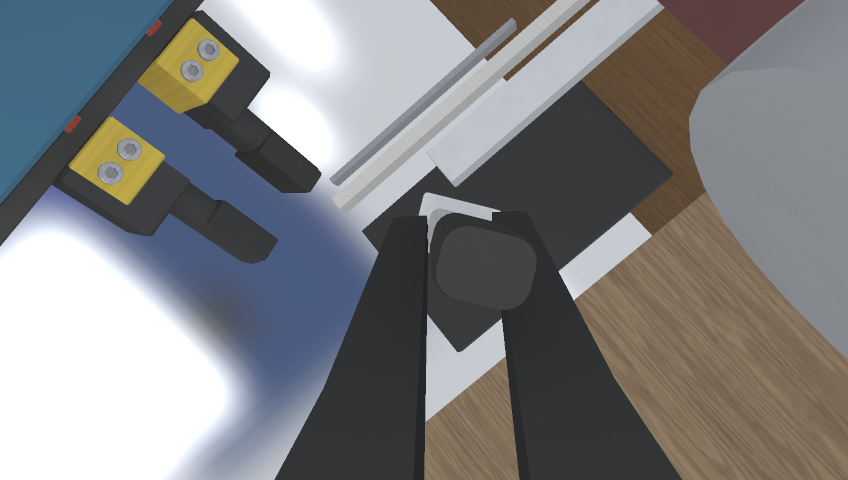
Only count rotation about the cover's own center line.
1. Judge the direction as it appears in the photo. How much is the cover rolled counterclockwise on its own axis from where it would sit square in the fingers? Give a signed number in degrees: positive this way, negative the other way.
-17

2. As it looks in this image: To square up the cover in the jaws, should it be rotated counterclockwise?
Yes

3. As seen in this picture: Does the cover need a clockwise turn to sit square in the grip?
No
